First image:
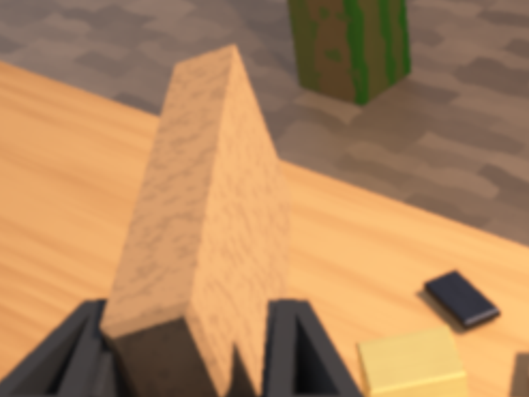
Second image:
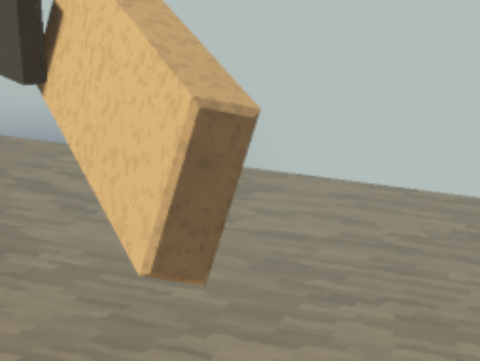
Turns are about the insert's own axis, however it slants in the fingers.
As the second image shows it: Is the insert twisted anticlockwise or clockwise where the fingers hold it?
Clockwise

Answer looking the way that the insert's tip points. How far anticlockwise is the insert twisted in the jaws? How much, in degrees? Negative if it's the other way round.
19
